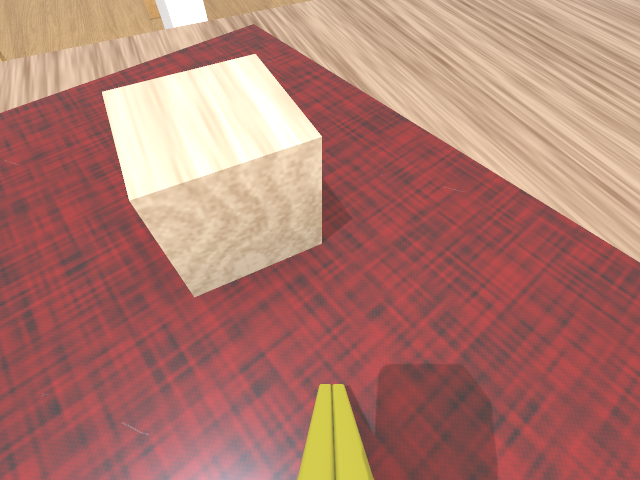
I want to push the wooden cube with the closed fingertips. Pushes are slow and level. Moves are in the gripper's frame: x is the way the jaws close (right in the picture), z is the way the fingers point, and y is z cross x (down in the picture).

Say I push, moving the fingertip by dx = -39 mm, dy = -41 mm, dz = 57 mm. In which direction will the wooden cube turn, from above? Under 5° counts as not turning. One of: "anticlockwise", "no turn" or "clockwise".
no turn

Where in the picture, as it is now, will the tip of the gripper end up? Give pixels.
(241, 221)

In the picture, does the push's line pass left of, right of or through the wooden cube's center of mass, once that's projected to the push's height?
Through it

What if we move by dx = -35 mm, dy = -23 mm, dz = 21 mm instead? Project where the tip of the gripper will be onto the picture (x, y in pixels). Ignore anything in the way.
(232, 298)

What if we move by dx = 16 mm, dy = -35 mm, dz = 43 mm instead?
(368, 245)

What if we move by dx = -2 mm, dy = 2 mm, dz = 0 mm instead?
(324, 398)
